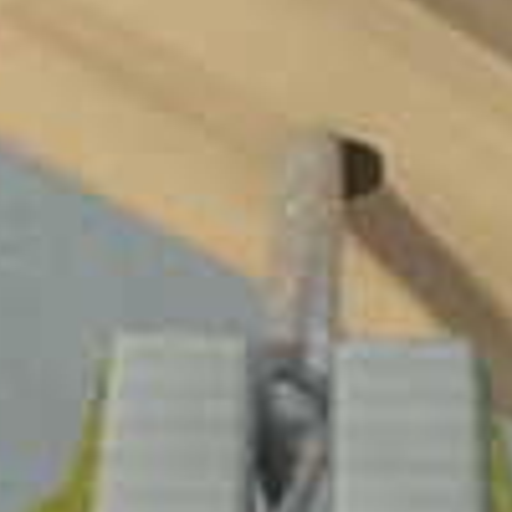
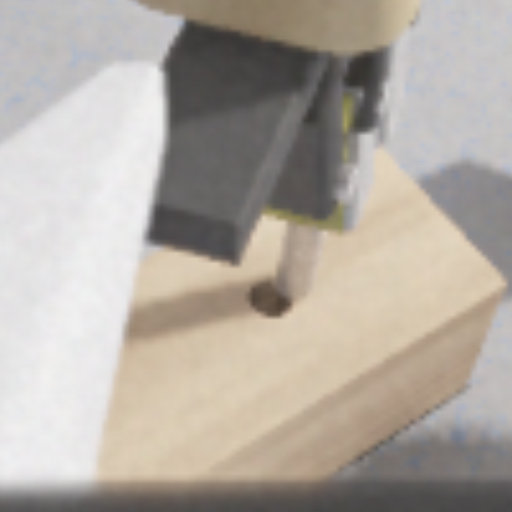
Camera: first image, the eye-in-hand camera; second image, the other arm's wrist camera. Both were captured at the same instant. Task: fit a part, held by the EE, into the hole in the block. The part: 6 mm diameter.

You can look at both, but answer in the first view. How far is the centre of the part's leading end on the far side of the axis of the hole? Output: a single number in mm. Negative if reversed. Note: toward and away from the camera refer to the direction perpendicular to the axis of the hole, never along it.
-2.4
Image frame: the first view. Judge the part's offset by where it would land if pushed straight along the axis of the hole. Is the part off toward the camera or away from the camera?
toward the camera
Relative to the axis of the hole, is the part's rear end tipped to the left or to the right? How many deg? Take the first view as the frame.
1° left
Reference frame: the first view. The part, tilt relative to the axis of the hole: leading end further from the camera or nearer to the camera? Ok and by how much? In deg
2° nearer
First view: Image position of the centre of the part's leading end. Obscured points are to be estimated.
x=309, y=149
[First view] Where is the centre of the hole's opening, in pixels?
x=347, y=169
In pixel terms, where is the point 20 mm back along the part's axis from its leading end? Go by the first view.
x=301, y=310
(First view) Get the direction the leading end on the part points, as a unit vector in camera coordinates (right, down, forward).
[0.08, -0.63, 0.77]
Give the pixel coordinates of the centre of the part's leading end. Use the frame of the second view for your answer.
x=293, y=285
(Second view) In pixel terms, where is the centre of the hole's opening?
x=271, y=298
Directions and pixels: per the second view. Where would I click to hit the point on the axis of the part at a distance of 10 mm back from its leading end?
x=302, y=242
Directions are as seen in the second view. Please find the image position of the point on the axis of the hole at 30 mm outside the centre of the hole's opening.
x=305, y=169
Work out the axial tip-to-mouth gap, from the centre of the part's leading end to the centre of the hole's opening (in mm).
0.3
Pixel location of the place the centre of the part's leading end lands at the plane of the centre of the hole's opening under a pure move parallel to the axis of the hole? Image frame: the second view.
x=293, y=286
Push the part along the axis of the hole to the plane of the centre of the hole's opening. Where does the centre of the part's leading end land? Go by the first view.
x=309, y=147
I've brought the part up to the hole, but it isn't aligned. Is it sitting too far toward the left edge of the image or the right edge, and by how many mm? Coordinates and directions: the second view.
The right edge, 2.6 mm
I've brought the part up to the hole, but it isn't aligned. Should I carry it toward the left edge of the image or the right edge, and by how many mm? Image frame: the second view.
The left edge, 2.6 mm
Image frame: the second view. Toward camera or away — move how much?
3.1 mm toward the camera.
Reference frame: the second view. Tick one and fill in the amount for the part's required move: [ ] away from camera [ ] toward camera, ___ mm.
Toward camera, 3.1 mm
